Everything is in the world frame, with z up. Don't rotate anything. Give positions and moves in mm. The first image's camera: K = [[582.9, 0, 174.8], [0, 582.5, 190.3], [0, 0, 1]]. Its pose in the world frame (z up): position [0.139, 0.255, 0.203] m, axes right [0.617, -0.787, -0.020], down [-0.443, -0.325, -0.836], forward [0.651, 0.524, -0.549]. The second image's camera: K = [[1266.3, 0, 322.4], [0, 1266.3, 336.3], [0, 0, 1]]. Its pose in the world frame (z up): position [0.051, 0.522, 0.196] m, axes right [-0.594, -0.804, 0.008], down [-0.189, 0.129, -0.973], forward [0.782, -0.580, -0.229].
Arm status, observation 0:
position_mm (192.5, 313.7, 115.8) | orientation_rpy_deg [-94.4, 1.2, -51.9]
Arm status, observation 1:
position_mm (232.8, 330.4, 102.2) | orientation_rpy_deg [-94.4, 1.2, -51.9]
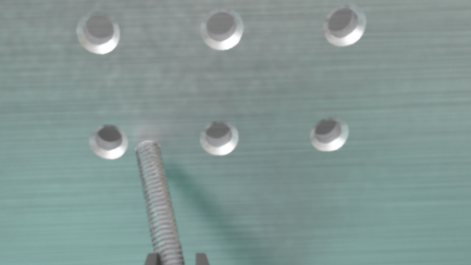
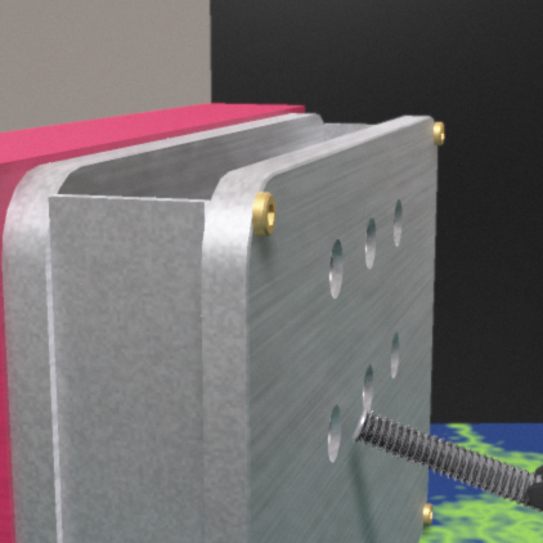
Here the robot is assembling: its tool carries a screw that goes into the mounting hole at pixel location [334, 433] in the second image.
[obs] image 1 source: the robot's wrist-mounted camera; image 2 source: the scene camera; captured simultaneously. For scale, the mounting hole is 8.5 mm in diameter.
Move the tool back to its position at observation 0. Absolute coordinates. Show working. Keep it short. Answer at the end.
Now at (232.8, 330.4, 102.2)
Move by (-40.3, -16.7, 13.6)
x: 232.8 - 40.3 = 192.5
y: 330.4 - 16.7 = 313.7
z: 102.2 + 13.6 = 115.8
Answer: (192.5, 313.7, 115.8)
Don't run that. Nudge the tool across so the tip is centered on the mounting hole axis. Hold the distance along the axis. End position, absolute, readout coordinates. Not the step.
(225.0, 339.7, 103.7)
